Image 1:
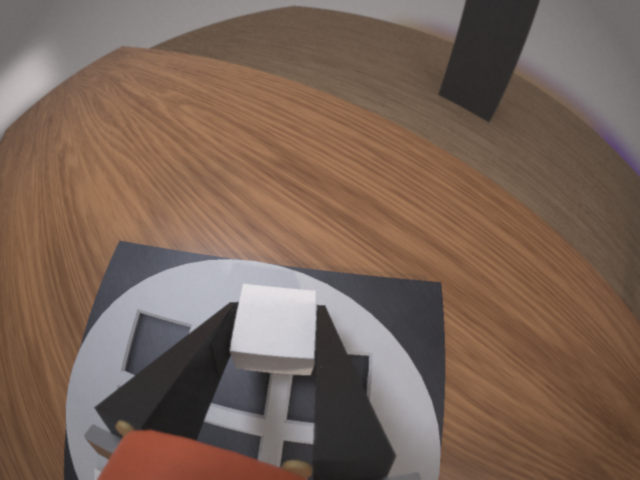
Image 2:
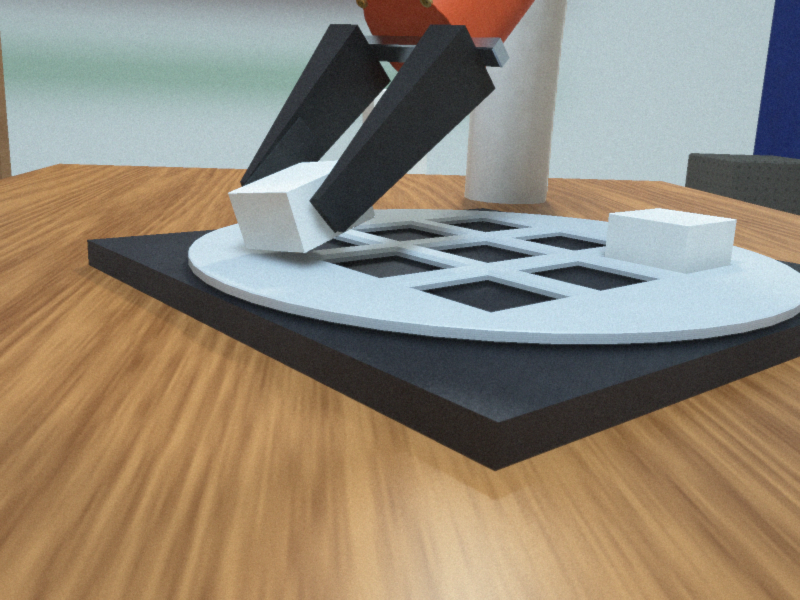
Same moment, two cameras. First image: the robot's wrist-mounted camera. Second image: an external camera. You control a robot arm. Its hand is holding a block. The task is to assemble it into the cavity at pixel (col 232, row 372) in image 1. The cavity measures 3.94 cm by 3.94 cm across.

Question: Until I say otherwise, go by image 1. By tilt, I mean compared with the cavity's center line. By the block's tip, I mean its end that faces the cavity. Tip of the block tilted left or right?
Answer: Left

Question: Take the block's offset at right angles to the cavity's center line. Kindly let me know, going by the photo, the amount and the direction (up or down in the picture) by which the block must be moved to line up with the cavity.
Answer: Down, 18.0 mm

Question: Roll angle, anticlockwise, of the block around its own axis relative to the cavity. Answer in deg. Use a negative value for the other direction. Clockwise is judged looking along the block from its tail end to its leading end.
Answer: 6.0

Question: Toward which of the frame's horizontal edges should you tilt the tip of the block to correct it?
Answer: Toward the top edge

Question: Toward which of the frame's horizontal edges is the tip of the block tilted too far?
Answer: Toward the bottom edge
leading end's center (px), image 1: (275, 340)
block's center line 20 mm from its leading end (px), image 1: (276, 320)
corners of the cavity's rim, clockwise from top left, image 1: (207, 330), (274, 344), (263, 416), (192, 398)
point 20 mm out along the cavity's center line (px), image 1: (220, 370)
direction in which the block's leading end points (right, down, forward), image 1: [-0.15, 0.74, 0.66]
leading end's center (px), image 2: (310, 233)
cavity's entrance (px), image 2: (389, 260)
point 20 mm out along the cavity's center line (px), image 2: (391, 206)
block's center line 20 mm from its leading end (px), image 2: (295, 181)
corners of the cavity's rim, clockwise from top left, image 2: (314, 256), (396, 247), (465, 265), (380, 276)
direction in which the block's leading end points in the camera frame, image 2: [0.24, 0.90, 0.35]
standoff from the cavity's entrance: 8.7 mm
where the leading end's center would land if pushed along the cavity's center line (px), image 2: (310, 256)
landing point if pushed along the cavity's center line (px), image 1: (277, 343)

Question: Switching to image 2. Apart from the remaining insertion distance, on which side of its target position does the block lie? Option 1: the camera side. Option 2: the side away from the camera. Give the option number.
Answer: 2

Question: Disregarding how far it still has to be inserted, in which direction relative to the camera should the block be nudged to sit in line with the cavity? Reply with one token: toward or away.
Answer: toward

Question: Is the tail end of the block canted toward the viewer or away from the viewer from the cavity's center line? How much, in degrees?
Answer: toward, 6.1°
